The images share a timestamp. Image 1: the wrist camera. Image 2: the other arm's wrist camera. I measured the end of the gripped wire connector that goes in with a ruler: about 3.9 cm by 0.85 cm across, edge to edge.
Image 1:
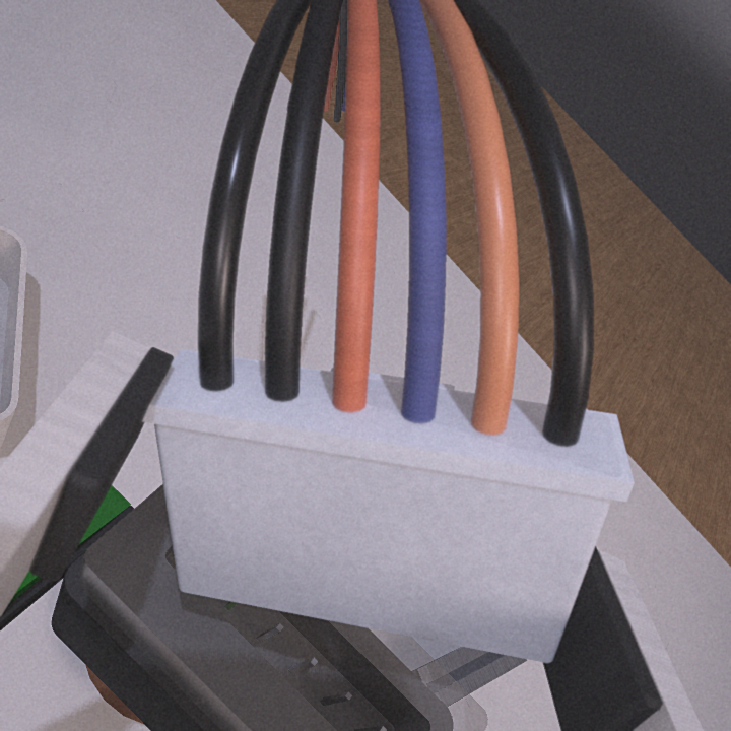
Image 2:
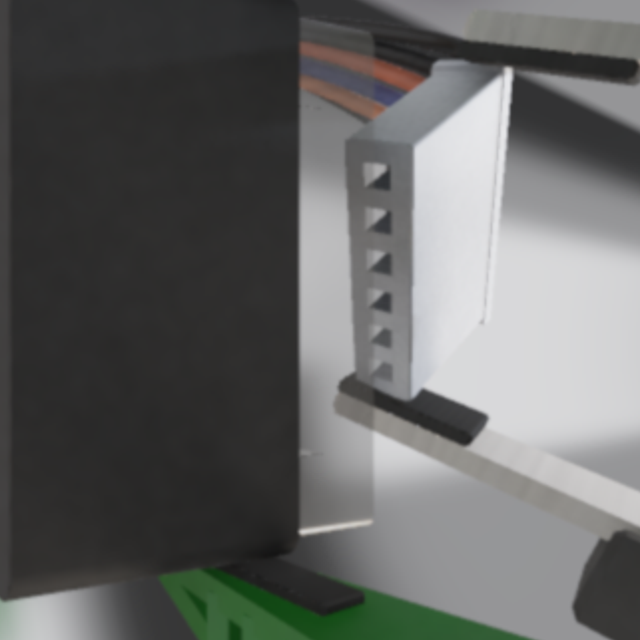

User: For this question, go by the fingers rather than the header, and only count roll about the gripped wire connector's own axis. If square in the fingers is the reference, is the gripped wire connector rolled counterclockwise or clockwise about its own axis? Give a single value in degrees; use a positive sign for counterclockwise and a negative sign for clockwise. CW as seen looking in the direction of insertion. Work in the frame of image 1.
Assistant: -8
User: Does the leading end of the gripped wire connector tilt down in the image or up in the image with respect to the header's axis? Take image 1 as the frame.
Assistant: Down
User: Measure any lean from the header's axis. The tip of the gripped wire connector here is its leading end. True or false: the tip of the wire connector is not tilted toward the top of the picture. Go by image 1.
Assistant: True
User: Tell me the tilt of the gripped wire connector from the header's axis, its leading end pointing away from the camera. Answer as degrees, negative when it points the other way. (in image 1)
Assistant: 8
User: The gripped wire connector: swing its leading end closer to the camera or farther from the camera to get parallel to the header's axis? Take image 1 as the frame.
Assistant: Closer
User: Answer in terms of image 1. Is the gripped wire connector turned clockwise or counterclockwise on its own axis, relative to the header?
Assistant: Counterclockwise
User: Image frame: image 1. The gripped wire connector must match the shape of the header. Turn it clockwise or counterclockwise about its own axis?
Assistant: Clockwise
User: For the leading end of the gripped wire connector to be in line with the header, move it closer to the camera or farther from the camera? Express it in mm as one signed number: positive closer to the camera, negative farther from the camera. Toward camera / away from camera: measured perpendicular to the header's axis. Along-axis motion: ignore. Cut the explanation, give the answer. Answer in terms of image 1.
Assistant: 2.4
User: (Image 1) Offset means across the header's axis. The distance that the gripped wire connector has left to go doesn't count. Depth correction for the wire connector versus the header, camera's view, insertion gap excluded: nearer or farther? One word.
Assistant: nearer
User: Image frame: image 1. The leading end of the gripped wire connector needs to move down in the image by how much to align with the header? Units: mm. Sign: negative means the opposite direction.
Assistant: 1.8
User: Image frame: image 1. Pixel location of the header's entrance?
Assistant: (301, 642)
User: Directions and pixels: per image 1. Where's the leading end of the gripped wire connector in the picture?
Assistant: (366, 593)
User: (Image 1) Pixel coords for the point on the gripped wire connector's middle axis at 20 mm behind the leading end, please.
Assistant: (379, 450)
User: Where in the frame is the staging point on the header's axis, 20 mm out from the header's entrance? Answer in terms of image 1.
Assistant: (372, 611)
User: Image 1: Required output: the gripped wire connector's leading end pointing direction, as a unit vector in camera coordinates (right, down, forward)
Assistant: [-0.06, 0.84, 0.54]
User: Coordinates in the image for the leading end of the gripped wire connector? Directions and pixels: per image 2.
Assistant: (379, 281)
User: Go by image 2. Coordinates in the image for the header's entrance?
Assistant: (300, 283)
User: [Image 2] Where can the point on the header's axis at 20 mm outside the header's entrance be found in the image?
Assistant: (422, 286)
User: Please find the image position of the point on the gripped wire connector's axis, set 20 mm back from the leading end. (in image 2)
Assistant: (451, 213)
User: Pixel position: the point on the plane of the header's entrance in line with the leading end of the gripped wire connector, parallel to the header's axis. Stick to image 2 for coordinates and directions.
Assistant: (283, 279)
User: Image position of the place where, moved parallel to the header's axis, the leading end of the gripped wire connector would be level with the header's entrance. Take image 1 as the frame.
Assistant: (312, 620)
